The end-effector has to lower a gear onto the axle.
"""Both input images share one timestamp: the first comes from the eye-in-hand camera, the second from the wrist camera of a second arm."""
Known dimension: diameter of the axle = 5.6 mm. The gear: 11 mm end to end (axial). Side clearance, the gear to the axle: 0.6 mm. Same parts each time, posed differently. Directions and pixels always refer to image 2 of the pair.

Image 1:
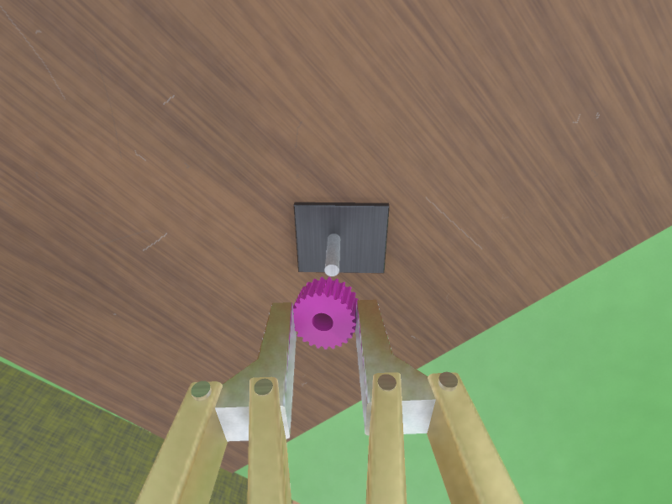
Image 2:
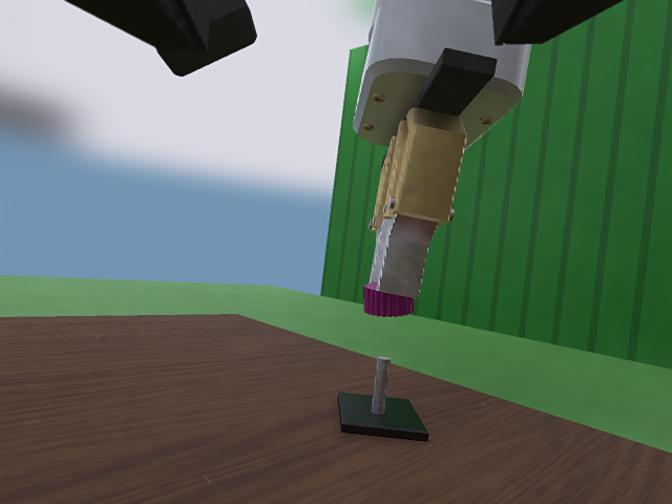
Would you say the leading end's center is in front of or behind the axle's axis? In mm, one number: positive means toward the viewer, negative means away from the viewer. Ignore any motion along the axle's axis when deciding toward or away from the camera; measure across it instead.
0.4

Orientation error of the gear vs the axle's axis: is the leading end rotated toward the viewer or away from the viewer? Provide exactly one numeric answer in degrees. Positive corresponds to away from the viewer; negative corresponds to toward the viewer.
9
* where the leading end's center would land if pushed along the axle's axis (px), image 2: (382, 358)
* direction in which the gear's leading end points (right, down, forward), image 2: [0.03, 0.99, 0.12]
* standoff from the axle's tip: 20.2 mm

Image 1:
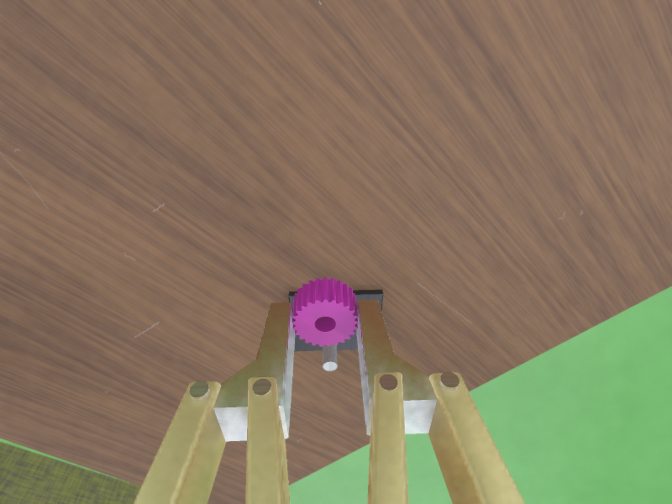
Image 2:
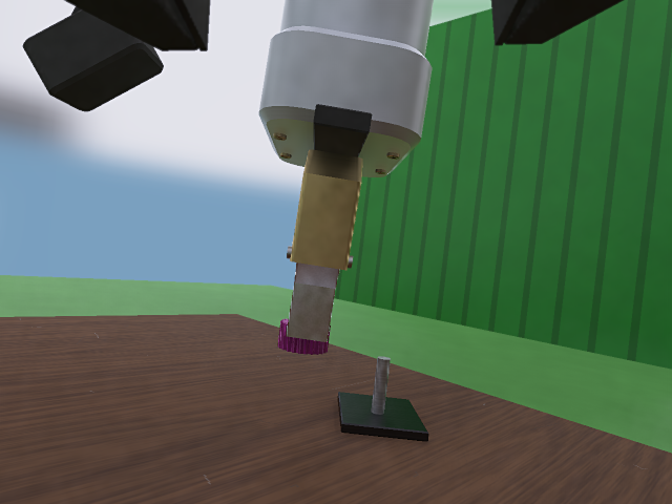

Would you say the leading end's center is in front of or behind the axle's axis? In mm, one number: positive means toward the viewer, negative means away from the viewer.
4.0

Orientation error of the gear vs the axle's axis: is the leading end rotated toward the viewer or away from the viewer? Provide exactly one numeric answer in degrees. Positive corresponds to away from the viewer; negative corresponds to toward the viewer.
0
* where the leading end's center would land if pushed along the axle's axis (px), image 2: (302, 349)
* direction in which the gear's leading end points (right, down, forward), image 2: [-0.12, 0.99, -0.01]
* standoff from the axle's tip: 0.4 mm

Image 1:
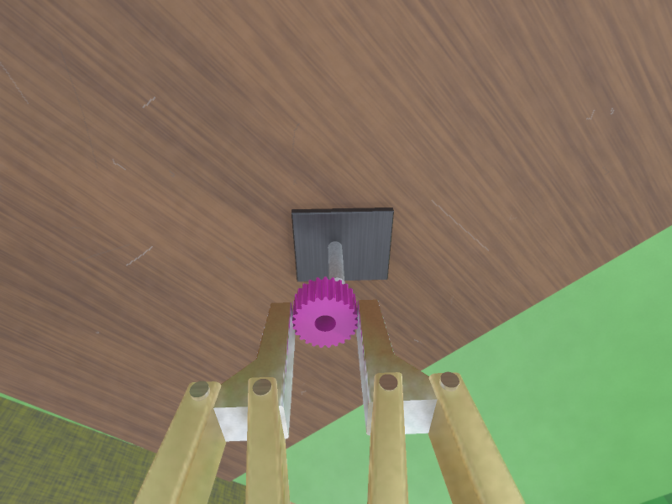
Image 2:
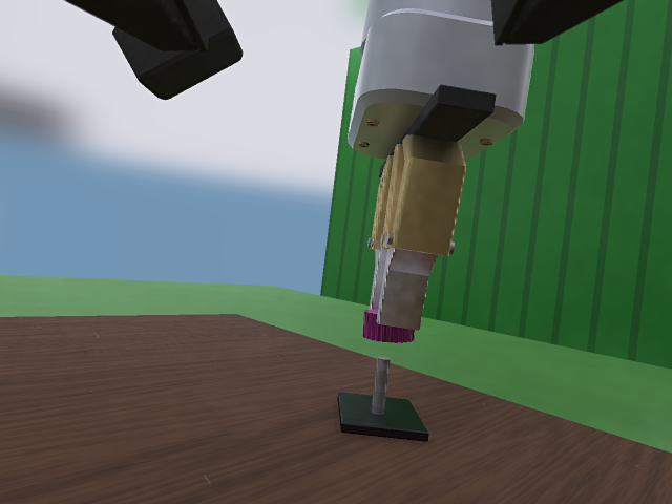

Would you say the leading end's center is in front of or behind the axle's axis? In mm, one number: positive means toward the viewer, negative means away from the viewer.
4.3

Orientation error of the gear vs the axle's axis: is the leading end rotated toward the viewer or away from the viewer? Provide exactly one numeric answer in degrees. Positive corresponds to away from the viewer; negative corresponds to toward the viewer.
1
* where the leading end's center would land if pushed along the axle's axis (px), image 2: (385, 360)
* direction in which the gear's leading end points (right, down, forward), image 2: [-0.05, 1.00, 0.00]
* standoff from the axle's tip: 9.4 mm

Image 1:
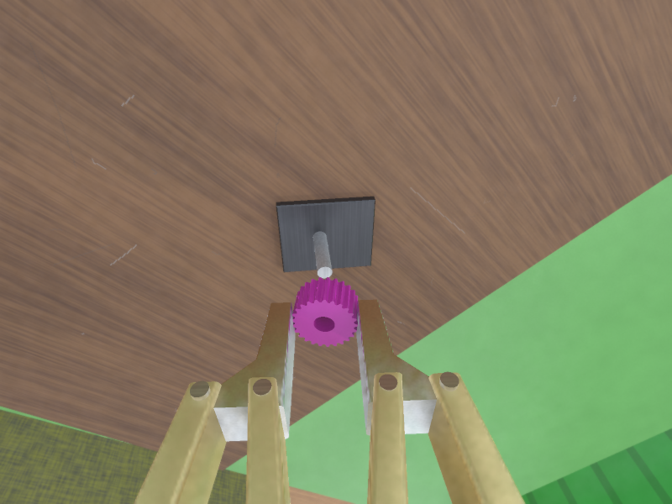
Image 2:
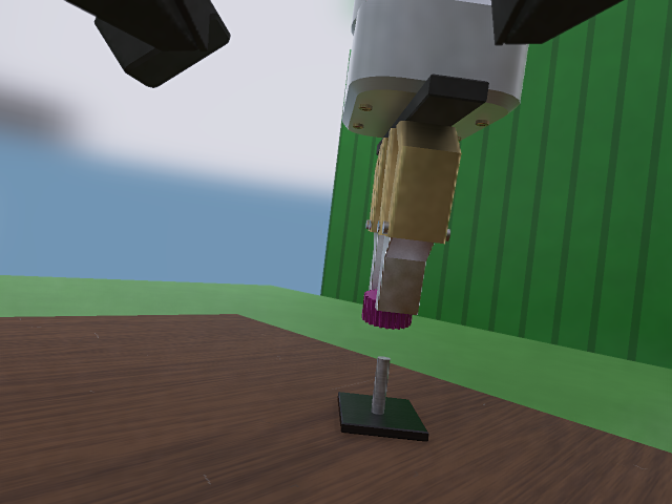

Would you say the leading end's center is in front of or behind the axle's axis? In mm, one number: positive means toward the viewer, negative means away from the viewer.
0.7

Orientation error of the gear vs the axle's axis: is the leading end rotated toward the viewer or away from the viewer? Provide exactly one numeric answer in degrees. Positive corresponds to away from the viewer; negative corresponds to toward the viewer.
11
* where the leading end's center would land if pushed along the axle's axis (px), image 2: (381, 358)
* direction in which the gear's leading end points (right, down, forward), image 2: [-0.10, 0.98, 0.19]
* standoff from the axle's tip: 16.0 mm
